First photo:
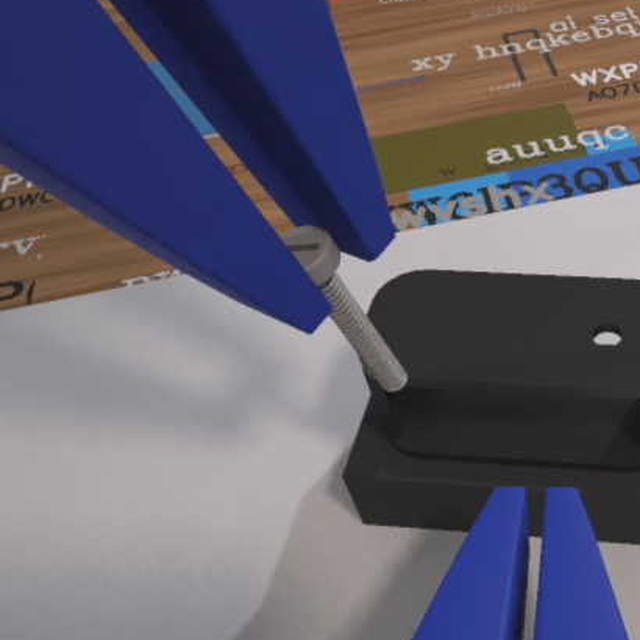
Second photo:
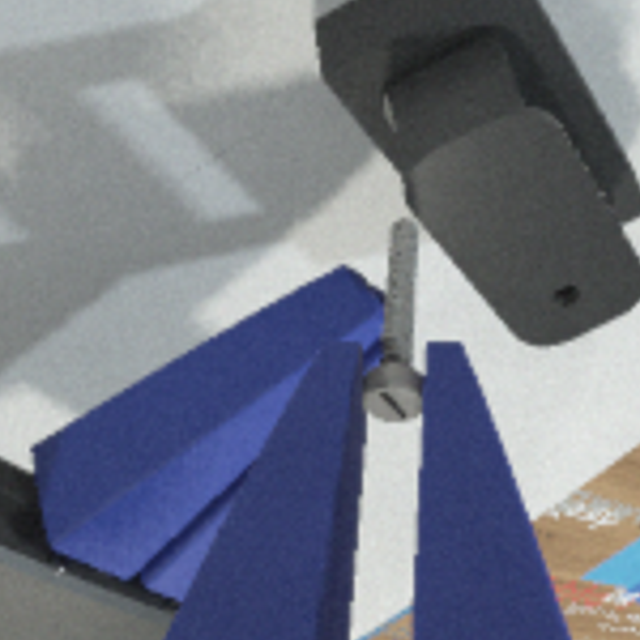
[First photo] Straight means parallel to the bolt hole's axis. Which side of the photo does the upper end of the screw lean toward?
The left.
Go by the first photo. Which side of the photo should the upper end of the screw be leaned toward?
The right.
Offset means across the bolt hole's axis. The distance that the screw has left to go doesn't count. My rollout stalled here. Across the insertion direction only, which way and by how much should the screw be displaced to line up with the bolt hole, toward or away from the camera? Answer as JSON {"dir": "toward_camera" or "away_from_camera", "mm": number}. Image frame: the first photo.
{"dir": "away_from_camera", "mm": 3.8}
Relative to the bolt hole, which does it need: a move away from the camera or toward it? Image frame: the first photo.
away
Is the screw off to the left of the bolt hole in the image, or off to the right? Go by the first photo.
It's off to the left.
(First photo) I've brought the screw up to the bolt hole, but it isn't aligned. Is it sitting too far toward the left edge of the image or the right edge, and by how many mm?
The left edge, 40.5 mm
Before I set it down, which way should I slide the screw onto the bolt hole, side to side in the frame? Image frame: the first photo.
Right
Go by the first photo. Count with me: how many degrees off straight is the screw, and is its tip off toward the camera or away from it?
7 degrees, away from the camera.
